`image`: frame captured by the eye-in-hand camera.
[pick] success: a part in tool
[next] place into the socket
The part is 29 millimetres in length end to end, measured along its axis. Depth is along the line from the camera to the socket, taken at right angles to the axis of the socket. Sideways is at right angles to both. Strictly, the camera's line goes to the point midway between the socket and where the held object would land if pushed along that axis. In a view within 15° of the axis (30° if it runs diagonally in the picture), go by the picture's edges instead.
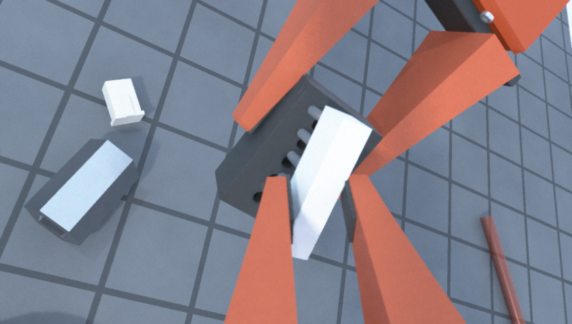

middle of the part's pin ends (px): (291, 155)
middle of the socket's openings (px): (288, 162)
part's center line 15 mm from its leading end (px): (307, 173)
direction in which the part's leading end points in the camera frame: [-0.30, -0.36, 0.88]
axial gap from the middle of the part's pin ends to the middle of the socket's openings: 3 mm
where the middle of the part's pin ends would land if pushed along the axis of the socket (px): (290, 151)
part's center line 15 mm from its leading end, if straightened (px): (302, 178)
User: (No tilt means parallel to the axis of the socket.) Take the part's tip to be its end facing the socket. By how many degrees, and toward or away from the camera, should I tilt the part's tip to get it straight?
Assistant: 3 degrees, toward the camera.
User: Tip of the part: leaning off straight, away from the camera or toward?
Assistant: Away
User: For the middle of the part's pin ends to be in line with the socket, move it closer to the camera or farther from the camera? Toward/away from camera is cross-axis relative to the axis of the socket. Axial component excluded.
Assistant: farther
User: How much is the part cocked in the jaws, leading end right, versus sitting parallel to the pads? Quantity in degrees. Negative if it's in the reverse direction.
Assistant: -15
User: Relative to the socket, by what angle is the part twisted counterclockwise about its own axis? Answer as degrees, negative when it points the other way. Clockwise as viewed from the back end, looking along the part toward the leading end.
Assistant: 12
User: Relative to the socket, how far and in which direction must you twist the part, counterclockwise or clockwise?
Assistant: Twist it 12° clockwise.
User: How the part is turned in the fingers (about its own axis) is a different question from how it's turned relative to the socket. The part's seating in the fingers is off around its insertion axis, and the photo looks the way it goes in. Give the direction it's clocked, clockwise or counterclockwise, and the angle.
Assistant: clockwise, 26°
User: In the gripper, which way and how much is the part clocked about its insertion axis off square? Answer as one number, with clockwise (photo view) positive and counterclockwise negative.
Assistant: 26°
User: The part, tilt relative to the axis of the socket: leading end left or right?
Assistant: left
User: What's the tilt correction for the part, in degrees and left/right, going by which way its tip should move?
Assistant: 7° right
